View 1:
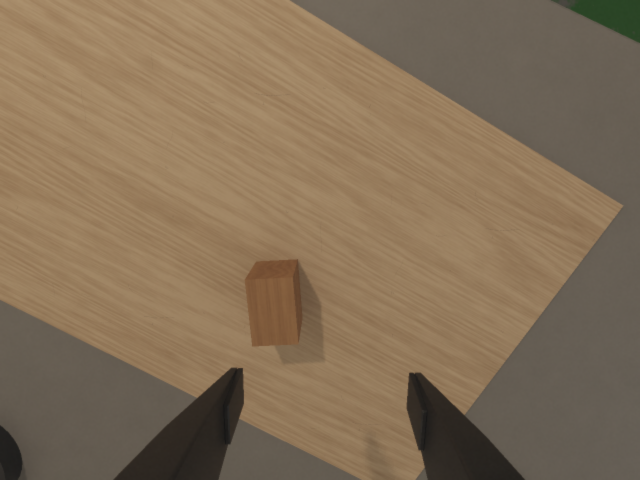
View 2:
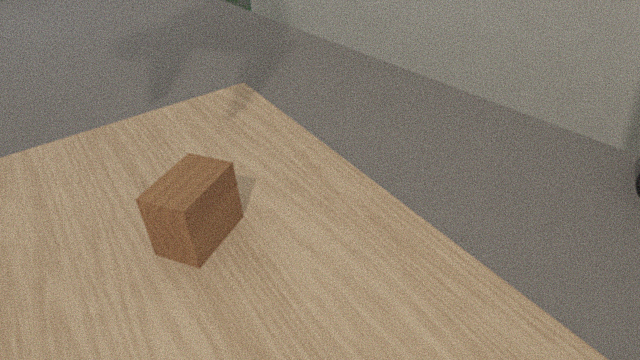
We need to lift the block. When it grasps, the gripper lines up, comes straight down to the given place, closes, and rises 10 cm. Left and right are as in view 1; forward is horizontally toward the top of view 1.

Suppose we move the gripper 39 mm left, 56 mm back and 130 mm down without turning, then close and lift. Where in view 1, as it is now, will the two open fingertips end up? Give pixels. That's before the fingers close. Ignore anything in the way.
[231, 350] and [319, 352]

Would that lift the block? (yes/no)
no

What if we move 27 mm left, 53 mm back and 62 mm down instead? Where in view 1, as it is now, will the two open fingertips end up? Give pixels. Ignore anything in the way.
[224, 402] and [336, 405]

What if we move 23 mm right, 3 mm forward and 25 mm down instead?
[303, 349] and [447, 352]

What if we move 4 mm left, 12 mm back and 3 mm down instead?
[237, 406] and [395, 411]

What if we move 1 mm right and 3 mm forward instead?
[244, 379] and [409, 383]

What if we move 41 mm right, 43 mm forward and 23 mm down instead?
[343, 270] and [497, 273]

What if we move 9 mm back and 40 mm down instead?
[260, 354] and [392, 358]

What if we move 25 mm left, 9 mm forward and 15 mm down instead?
[193, 346] and [344, 350]

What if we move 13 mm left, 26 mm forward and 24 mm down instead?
[224, 303] and [371, 307]
